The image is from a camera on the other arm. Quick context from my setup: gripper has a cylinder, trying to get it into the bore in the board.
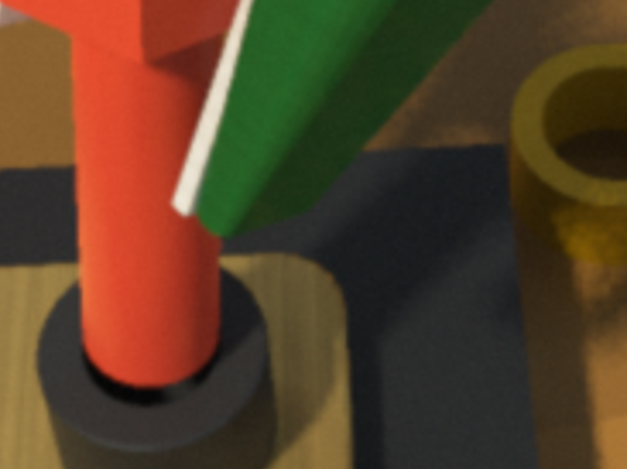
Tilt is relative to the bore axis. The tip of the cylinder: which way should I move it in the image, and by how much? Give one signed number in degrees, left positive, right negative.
-6°
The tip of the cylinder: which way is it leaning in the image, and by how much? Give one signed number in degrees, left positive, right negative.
6°
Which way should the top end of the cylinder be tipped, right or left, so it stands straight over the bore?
It should be tipped left.
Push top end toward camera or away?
toward
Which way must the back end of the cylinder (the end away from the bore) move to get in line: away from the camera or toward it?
Toward it
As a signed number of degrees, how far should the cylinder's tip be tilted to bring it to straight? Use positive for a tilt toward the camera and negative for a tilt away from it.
-4°
